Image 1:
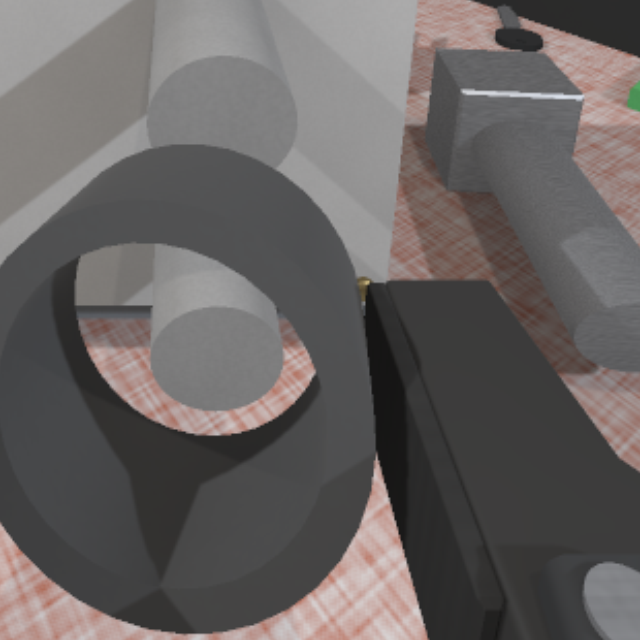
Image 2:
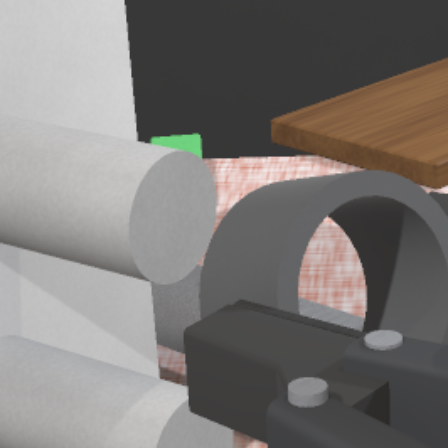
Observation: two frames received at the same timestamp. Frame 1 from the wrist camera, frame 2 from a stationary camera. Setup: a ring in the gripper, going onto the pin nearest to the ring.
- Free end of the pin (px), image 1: (222, 124)
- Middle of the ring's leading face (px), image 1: (196, 305)
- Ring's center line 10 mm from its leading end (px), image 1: (176, 357)
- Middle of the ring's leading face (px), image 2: (294, 297)
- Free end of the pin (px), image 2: (173, 218)
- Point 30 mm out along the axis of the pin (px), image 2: (336, 255)
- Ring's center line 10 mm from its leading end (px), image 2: (338, 296)
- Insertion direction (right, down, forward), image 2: [-0.77, -0.25, 0.59]
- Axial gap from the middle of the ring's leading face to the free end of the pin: 25.4 mm
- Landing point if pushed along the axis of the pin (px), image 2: (159, 263)
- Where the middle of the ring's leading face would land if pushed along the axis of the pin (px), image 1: (191, 162)

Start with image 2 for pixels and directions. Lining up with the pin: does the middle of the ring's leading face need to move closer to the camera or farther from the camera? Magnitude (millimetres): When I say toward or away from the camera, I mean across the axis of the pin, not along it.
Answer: 0.9 mm farther

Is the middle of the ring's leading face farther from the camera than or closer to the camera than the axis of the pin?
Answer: Closer

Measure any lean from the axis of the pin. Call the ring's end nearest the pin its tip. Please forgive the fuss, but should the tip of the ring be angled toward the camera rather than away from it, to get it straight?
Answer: Yes

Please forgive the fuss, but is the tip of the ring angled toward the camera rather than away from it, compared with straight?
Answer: No

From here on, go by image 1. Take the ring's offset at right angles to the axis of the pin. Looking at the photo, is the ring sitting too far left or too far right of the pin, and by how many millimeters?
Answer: Too far left, 4.6 mm

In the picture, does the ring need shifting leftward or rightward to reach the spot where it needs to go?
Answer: It needs shifting rightward.

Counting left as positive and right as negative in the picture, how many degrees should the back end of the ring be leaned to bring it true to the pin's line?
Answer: -11°
